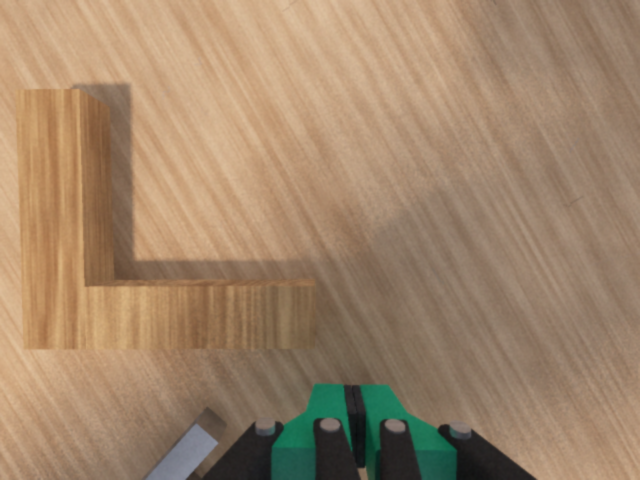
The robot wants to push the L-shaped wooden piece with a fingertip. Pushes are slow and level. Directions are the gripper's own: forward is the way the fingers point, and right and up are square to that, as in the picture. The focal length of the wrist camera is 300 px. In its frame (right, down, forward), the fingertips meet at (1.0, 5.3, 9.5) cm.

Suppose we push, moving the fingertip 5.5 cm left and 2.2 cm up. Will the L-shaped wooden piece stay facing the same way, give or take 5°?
Yes
